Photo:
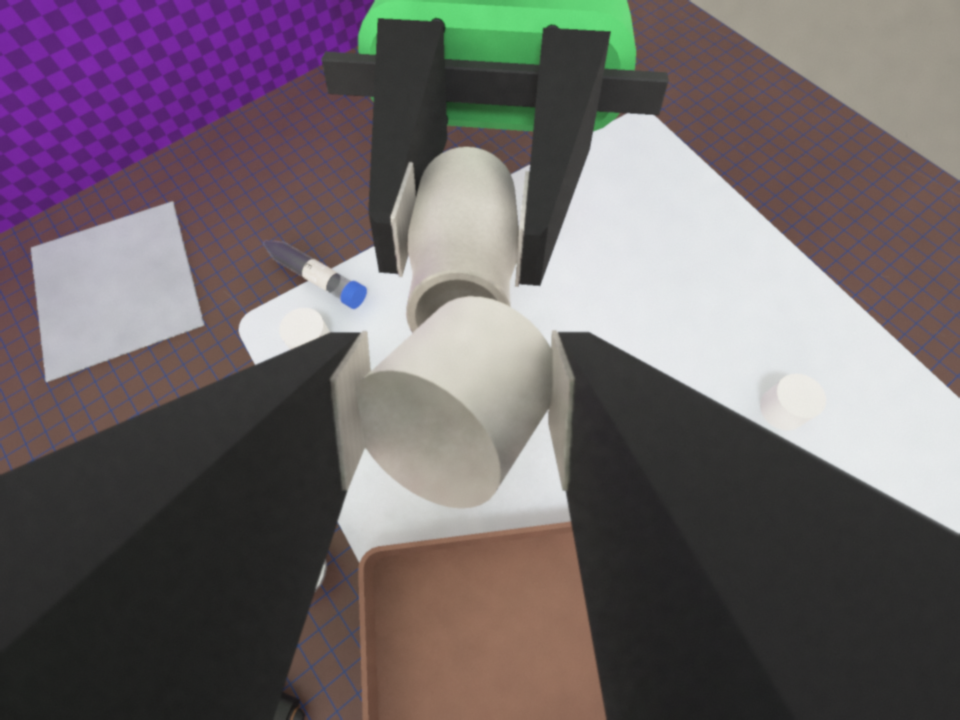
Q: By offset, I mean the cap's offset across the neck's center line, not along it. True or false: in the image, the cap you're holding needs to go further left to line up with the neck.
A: True

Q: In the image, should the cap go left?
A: Yes

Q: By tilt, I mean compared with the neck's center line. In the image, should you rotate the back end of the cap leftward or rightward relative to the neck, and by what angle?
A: Rightward, 27°

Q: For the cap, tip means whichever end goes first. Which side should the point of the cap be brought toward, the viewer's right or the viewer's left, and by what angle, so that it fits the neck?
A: The viewer's left, 27°

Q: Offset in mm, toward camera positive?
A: -2.3 mm

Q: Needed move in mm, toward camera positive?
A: 2.3 mm
